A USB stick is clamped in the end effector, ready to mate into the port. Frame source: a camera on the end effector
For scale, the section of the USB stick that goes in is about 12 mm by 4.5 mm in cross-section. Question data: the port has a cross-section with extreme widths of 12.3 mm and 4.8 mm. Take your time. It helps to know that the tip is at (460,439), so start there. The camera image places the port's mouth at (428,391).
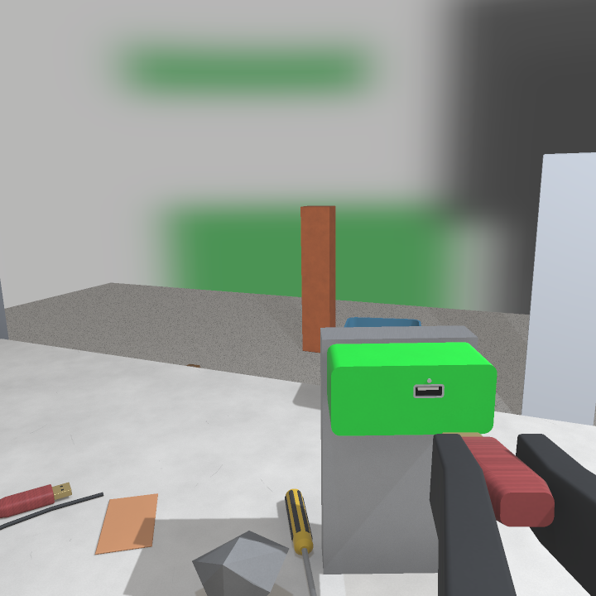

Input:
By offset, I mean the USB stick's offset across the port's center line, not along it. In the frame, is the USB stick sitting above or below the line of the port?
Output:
Above
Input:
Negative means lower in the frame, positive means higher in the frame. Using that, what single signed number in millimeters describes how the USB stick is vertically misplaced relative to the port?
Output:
+14.3 mm
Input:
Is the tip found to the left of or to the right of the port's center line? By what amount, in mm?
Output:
Left, 9.0 mm
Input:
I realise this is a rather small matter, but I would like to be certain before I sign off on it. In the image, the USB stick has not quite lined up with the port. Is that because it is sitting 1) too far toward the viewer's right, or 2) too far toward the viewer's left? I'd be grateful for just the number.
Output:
2
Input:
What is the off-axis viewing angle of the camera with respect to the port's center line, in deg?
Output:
27°
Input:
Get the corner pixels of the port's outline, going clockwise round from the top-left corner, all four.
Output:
(415,386), (442,386), (441,395), (415,396)
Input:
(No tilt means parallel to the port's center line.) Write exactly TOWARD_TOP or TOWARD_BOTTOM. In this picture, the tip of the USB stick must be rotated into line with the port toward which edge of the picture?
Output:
TOWARD_TOP
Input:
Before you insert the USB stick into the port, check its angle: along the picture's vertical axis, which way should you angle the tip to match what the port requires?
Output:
Up
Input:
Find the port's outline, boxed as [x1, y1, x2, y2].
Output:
[415, 386, 442, 396]
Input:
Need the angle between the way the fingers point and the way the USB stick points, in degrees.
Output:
9°
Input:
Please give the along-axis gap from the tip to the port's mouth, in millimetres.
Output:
73.3 mm
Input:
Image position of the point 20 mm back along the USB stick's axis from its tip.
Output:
(482,463)
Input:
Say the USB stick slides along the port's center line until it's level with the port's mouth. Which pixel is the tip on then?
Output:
(410,362)
